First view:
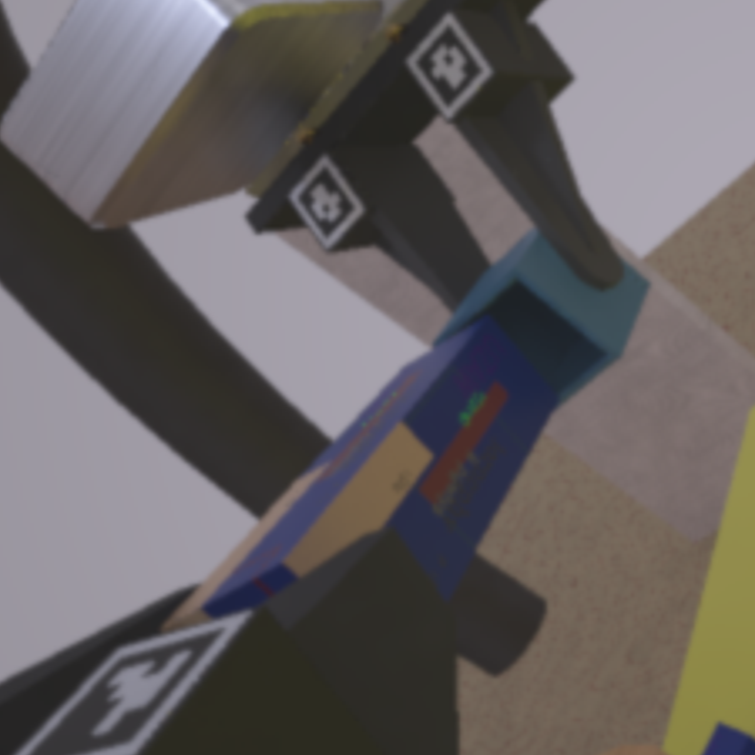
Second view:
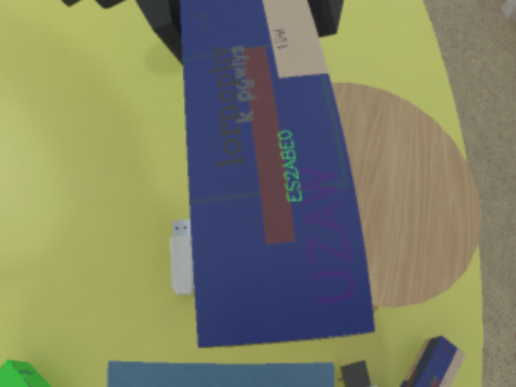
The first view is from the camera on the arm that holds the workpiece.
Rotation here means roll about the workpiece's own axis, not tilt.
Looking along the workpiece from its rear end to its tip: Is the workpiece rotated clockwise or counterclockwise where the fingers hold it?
Counterclockwise

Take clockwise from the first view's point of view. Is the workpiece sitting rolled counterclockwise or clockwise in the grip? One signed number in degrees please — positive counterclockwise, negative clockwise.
11.5

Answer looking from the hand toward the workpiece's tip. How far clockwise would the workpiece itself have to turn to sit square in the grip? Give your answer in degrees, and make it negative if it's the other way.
11.5
